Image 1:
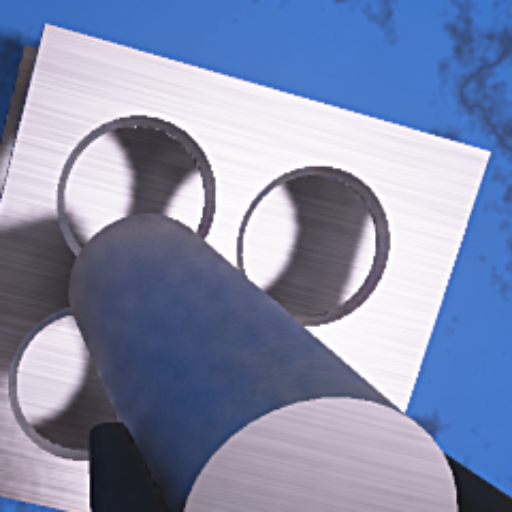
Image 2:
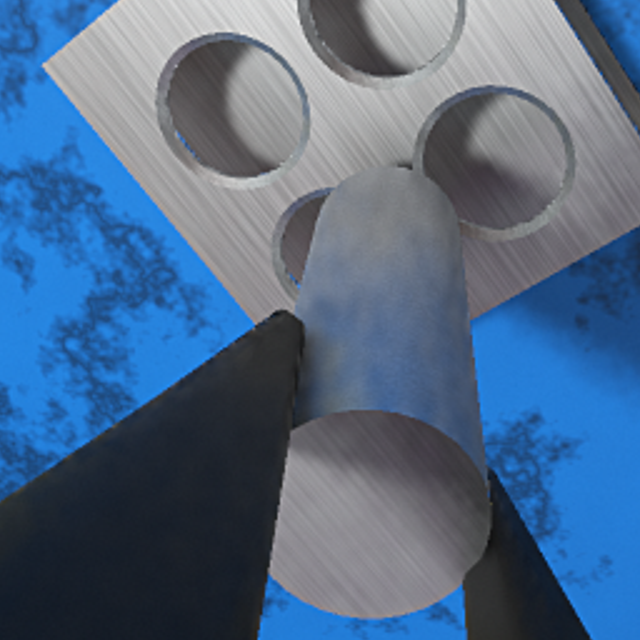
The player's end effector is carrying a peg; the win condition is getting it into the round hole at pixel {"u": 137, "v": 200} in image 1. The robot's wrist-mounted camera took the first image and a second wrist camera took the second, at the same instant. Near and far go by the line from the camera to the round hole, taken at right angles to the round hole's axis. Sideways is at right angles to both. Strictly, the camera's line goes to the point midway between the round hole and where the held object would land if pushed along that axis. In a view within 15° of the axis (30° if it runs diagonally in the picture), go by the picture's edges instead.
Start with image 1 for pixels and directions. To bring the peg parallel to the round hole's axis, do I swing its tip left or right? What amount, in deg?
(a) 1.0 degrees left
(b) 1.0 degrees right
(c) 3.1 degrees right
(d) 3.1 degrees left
d
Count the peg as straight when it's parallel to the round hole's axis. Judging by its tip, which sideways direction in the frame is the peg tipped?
Right
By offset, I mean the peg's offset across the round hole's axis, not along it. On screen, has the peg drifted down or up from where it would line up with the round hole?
Down
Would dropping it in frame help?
No
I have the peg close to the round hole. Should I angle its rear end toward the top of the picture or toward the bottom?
Top
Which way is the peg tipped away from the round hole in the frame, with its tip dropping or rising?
rising
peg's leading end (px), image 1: (143, 288)
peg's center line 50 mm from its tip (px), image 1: (198, 364)
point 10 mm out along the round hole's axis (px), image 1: (148, 200)
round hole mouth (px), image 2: (344, 258)
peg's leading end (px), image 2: (387, 236)
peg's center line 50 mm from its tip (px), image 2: (381, 331)
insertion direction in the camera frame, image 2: [0.17, -0.50, 0.85]
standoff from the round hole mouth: 14.2 mm
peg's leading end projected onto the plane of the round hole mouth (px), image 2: (398, 211)
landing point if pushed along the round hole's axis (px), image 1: (127, 283)
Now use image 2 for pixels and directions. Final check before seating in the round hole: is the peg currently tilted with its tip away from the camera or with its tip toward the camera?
It is tilted with its tip 8.0° away from the camera.
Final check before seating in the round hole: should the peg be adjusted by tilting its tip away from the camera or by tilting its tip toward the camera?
It should be adjusted by tilting its tip 8.0° toward the camera.
